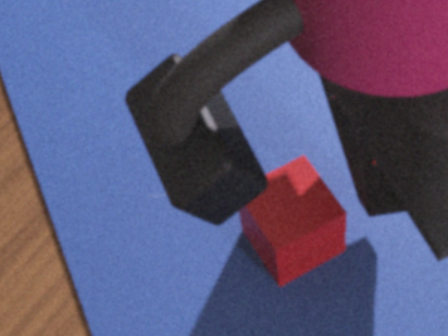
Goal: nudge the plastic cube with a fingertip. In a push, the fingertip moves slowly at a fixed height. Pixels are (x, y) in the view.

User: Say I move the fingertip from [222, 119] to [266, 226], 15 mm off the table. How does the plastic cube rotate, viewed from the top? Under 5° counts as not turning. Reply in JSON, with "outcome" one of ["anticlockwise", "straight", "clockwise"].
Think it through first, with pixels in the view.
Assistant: In the view, it goes mostly down.
The center of mass is at [291, 221].
The push's line passes left of the center of mass.
Pushing down, left of the center of mass, turns it counterclockwise.
Answer: {"outcome": "anticlockwise"}
